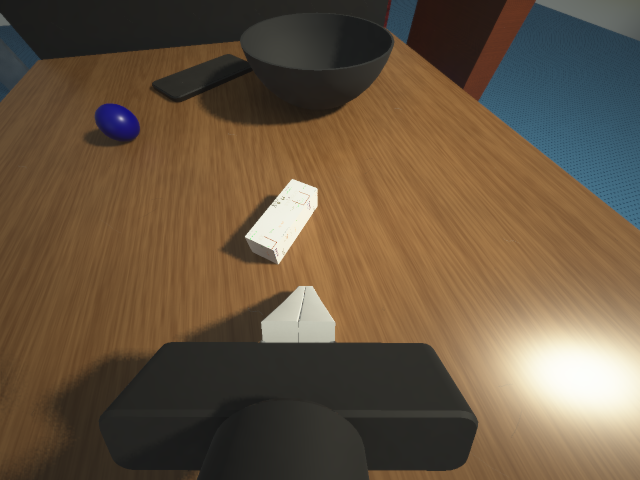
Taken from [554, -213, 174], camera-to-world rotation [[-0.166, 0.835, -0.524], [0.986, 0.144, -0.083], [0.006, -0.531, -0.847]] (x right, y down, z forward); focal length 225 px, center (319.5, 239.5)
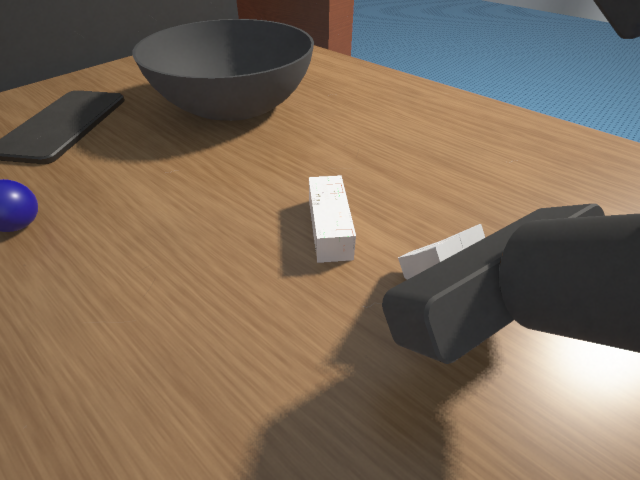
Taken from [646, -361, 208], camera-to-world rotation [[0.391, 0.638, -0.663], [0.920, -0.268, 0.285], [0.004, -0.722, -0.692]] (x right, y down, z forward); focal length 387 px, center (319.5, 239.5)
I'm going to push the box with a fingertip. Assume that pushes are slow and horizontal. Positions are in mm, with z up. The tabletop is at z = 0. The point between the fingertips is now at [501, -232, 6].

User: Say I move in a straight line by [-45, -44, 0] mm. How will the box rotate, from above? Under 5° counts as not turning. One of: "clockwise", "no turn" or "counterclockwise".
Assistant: clockwise
